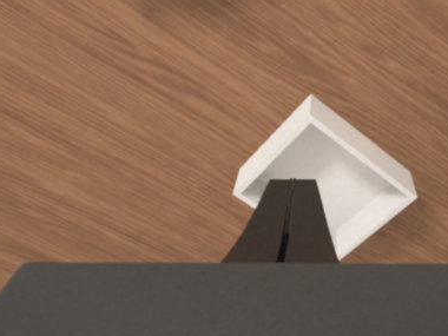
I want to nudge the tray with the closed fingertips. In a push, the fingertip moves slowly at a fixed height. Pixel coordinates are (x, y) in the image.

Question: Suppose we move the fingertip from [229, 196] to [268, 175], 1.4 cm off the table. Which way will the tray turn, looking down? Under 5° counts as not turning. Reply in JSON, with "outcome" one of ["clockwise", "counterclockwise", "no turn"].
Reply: {"outcome": "clockwise"}
